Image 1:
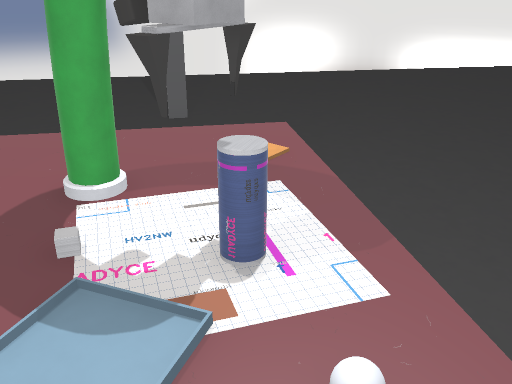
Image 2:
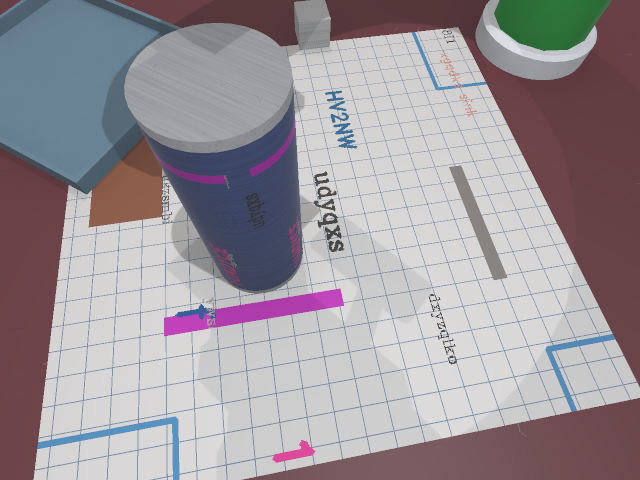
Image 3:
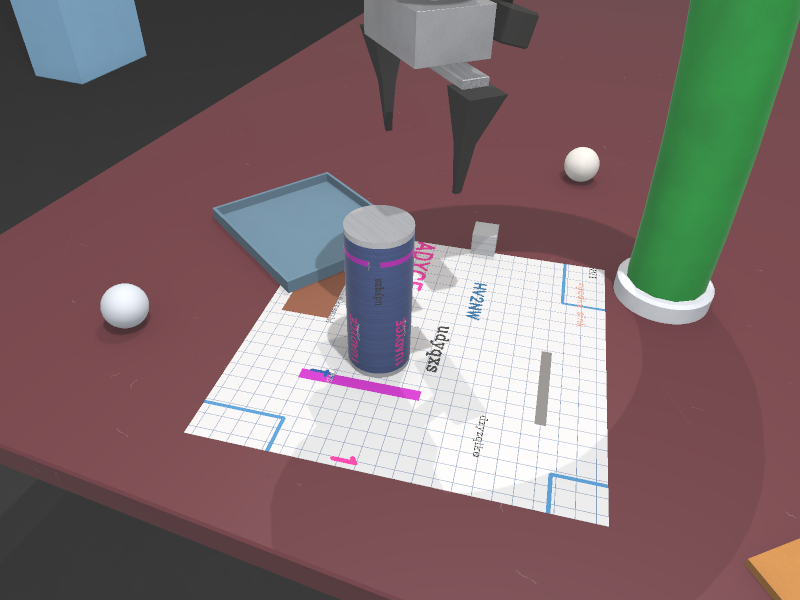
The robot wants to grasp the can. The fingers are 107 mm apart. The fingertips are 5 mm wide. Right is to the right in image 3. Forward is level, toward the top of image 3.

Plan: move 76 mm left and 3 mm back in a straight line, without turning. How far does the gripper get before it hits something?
All the way
